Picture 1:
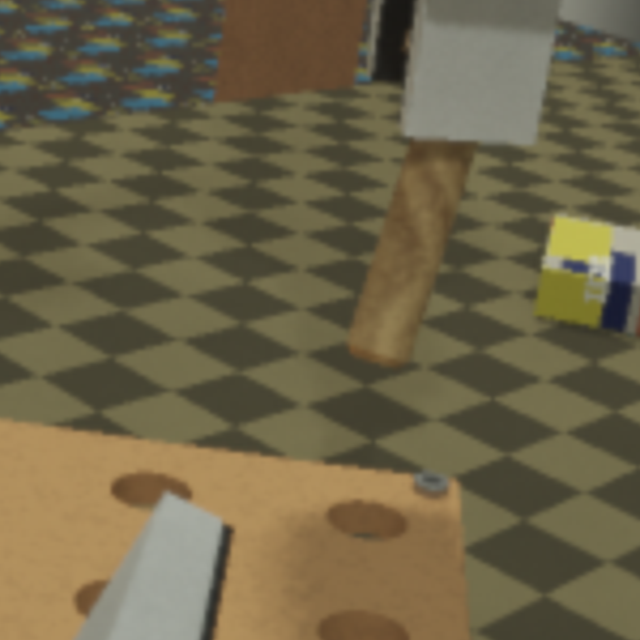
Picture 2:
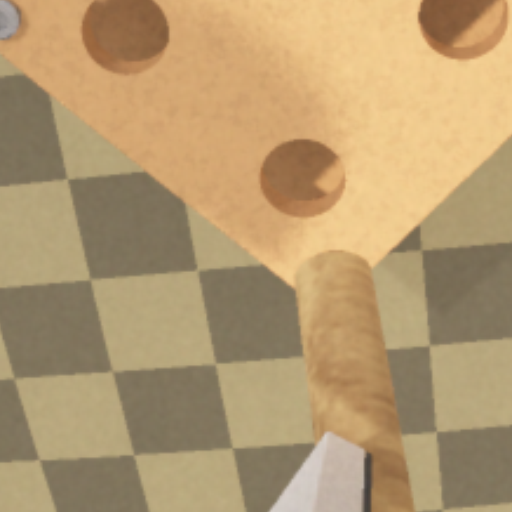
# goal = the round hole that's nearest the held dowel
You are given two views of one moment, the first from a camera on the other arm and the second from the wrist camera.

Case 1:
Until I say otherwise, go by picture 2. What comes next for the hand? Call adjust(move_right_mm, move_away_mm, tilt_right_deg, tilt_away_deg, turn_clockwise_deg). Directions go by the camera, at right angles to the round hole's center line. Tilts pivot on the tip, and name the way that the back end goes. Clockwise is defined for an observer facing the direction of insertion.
adjust(-5.4, -1.1, -9, -20, 0)
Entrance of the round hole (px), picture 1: [367, 519]
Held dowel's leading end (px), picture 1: [375, 361]
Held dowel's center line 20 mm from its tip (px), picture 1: [410, 250]
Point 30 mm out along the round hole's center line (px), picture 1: [391, 363]
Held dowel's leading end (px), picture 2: [331, 268]
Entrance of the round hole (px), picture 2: [302, 179]
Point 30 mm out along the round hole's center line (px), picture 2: [294, 266]
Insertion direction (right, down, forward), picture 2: [-0.03, -0.46, 0.89]
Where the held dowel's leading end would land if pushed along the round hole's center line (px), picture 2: [334, 186]
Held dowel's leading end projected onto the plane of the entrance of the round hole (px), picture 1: [353, 504]
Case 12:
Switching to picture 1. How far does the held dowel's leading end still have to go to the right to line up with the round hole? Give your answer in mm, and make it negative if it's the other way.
+3
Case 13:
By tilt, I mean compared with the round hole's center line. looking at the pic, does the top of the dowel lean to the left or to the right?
right
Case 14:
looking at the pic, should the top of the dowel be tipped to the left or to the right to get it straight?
left
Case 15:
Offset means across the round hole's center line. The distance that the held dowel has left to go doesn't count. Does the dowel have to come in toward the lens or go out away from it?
in
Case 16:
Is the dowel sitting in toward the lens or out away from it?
out
